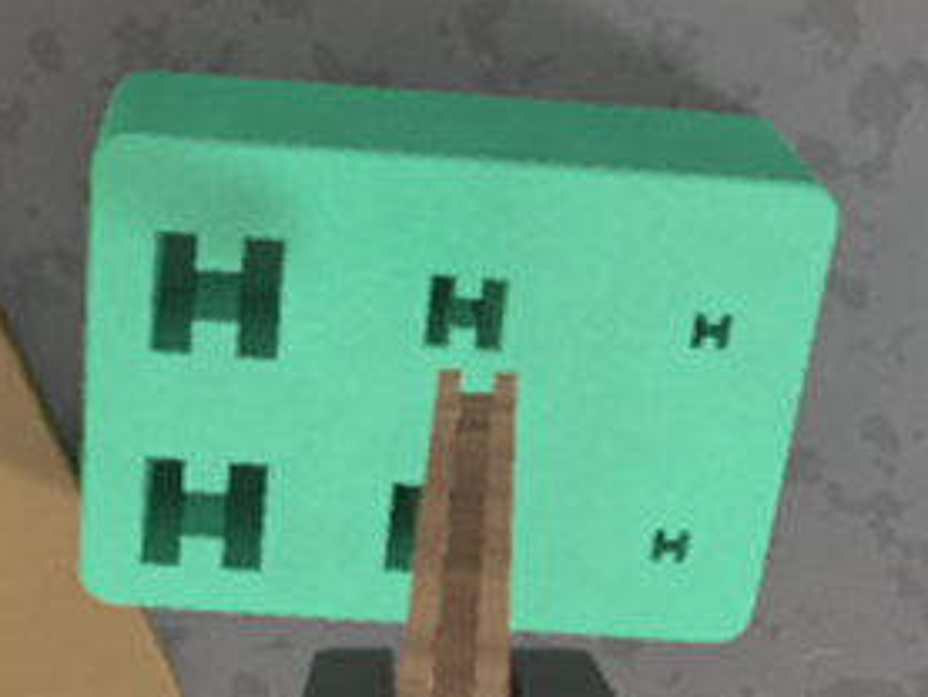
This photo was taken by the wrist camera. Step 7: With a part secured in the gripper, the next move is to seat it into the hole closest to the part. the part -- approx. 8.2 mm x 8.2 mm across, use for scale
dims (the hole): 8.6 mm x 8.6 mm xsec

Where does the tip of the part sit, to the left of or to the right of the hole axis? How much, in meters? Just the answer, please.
left, 0.001 m

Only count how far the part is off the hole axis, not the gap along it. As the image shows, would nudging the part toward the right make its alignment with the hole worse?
No

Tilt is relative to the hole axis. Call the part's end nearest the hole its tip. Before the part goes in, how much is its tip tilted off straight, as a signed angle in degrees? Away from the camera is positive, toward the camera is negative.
+2°

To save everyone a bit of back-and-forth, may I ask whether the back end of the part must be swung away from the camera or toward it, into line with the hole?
Away

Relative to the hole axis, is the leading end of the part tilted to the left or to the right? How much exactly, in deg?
right, 7°

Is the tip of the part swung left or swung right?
It's swung right.

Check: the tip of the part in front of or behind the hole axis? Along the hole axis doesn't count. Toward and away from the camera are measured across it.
behind

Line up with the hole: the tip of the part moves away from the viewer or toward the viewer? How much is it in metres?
toward, 0.003 m

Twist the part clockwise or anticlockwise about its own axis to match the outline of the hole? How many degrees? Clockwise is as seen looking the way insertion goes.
clockwise, 4°

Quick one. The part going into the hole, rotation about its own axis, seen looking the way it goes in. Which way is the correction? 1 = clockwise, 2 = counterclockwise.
1
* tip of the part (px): (476, 406)
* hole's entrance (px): (465, 314)
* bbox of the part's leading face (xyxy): [435, 368, 517, 443]
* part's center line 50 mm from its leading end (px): (455, 669)
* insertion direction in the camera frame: [0.00, -0.44, 0.90]
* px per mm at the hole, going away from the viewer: 8.2
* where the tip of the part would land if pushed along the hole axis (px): (462, 340)
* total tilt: 7°
